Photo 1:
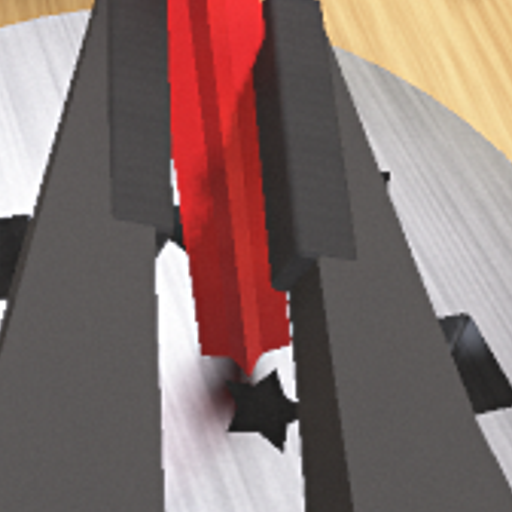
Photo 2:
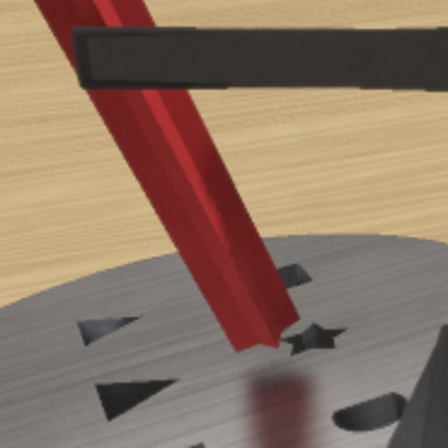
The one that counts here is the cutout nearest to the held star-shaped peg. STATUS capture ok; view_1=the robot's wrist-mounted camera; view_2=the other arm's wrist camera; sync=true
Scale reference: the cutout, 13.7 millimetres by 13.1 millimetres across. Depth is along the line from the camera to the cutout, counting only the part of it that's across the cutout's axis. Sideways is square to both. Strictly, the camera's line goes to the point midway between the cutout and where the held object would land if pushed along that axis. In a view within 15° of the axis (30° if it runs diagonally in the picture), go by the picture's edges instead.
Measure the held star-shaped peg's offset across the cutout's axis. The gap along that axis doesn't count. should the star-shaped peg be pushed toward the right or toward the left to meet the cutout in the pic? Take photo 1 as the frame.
toward the right
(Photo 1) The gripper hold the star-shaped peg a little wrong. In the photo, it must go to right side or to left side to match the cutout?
Right side
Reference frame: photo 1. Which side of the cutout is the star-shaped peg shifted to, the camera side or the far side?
The far side, 6.3 mm.
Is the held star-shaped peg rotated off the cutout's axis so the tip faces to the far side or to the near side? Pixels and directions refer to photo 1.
Near side
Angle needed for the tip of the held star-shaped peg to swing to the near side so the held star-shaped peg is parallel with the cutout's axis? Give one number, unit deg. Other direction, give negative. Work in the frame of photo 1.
-3
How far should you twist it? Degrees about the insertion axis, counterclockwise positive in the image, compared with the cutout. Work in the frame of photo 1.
+16
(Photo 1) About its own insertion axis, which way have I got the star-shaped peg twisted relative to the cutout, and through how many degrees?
Clockwise, through 16 degrees.
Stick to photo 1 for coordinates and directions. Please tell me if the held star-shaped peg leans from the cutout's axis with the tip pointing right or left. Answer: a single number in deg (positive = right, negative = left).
16
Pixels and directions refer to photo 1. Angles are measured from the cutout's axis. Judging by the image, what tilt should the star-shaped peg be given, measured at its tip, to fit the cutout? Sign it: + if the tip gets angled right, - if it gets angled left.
-16°
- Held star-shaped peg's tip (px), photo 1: (244, 339)
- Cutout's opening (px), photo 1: (264, 408)
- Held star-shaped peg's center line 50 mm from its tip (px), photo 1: (212, 58)
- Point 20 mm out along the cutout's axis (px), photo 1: (292, 325)
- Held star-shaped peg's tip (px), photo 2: (264, 329)
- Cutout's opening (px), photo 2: (313, 338)
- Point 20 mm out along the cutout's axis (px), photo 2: (290, 243)
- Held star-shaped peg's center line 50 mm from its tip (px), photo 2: (139, 94)
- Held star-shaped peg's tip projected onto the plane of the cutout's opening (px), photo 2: (271, 353)
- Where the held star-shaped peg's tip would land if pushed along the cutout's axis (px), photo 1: (238, 359)
